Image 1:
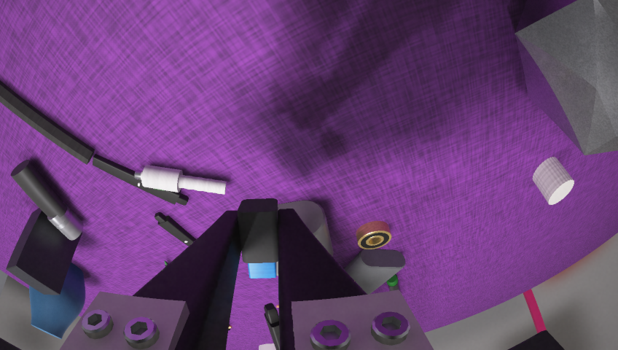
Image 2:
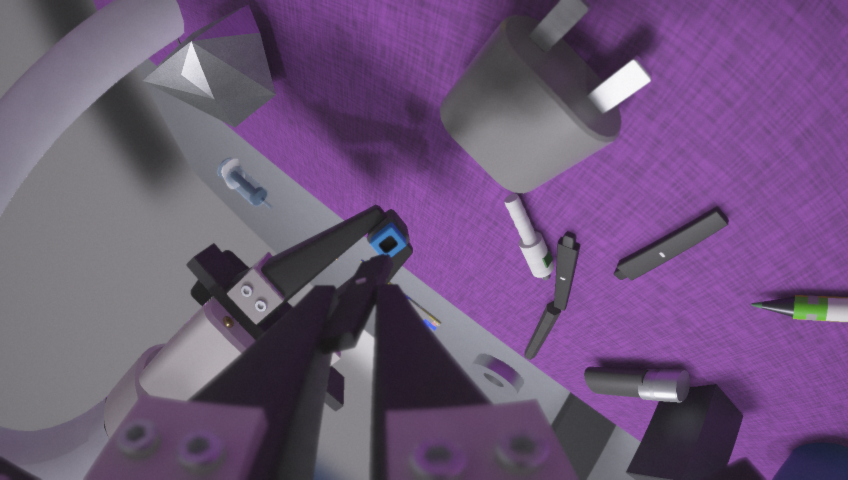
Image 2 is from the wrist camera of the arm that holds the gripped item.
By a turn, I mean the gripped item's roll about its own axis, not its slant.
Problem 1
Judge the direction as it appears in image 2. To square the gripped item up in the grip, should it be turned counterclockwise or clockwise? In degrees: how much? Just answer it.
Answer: 18° clockwise
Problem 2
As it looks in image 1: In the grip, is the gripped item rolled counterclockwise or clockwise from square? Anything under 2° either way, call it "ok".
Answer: clockwise
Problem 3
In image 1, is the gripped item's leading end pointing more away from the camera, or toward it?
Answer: toward
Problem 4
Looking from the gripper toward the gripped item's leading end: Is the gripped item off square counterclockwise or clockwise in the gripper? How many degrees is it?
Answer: 18° counterclockwise
